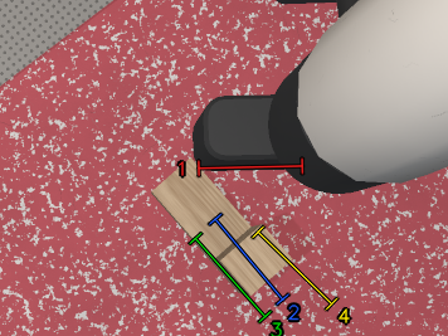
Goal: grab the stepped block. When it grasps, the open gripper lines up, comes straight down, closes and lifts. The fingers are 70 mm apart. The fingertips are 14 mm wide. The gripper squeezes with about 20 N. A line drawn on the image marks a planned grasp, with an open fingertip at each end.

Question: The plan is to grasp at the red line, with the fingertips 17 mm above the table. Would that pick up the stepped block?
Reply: No
